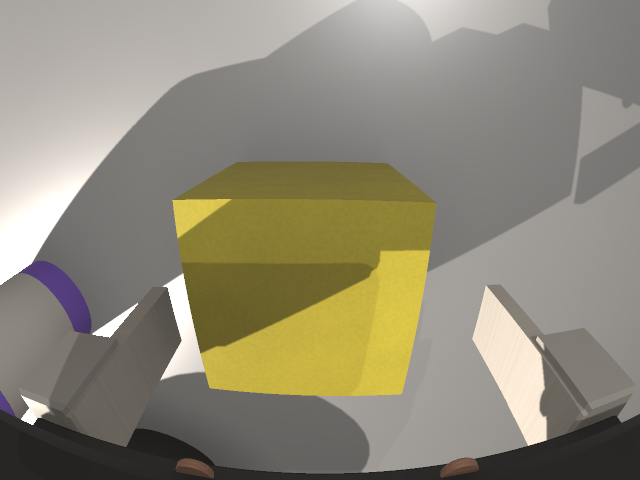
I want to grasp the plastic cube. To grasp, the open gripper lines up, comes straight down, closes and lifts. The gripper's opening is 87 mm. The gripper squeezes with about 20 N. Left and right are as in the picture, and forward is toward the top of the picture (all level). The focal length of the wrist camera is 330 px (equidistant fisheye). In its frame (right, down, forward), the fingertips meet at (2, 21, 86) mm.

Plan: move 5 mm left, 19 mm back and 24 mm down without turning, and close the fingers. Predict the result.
It's held firmly, and lifts cleanly.
